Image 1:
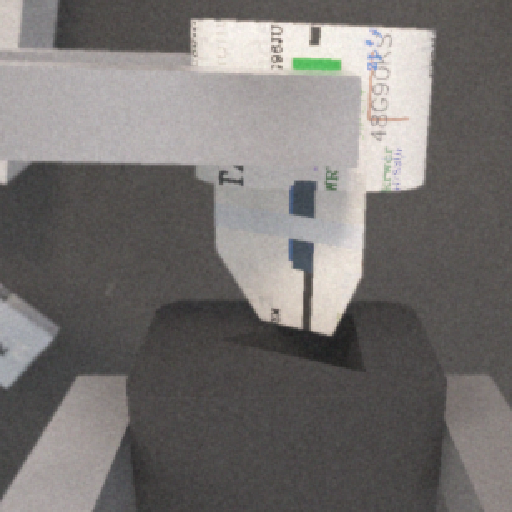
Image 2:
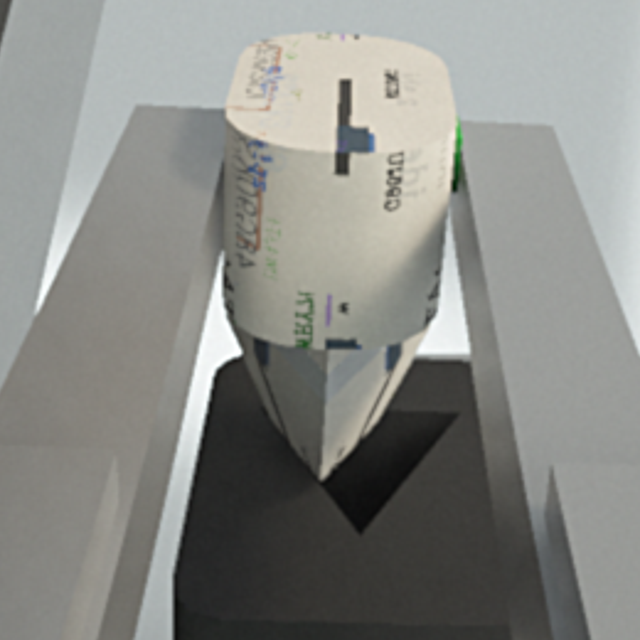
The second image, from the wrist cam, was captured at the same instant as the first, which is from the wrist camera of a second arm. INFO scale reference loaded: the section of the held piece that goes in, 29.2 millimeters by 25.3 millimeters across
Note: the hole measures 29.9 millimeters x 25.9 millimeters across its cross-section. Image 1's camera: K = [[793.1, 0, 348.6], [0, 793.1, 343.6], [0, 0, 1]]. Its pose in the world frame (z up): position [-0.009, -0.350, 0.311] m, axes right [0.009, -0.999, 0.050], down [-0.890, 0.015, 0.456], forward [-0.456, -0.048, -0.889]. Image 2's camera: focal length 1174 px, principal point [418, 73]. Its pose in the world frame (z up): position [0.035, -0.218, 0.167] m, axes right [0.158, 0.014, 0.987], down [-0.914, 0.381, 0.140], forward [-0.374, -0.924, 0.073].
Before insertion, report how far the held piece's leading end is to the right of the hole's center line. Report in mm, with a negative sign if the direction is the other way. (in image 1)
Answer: -1.1

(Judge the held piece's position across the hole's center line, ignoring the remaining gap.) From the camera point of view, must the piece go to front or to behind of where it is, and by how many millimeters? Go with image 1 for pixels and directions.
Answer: To front, 5.3 mm

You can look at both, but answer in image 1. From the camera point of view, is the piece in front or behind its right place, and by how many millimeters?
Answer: Behind, 5.3 mm

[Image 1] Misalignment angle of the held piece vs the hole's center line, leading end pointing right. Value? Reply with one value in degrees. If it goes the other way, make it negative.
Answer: -0.6

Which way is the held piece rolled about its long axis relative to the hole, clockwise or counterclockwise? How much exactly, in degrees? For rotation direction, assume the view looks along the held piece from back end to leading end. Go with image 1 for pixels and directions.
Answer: 0.0°
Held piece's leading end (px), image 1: [306, 320]
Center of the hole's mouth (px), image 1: [312, 339]
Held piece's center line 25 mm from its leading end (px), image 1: [310, 190]
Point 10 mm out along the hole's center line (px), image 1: [313, 288]
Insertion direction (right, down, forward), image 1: [-0.03, 0.93, 0.38]
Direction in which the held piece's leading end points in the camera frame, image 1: [-0.04, 0.92, 0.38]
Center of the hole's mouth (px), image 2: [360, 447]
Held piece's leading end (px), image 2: [322, 439]
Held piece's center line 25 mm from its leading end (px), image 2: [331, 281]
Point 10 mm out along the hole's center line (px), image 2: [364, 387]
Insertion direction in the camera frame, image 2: [-0.07, 0.93, 0.35]
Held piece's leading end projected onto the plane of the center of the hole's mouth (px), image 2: [322, 450]
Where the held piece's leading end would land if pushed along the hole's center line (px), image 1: [306, 329]

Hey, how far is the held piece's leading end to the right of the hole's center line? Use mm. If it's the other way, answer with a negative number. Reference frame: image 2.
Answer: -5.3

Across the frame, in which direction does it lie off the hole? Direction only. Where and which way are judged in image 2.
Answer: left
